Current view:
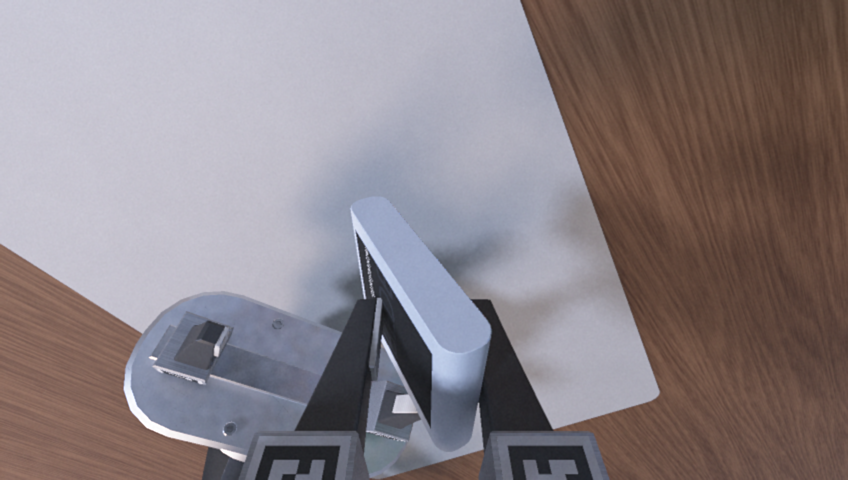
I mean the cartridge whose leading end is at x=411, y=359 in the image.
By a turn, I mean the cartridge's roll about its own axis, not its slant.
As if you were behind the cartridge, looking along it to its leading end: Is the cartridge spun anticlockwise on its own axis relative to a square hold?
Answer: yes

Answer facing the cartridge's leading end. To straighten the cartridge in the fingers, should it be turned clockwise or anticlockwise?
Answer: anticlockwise
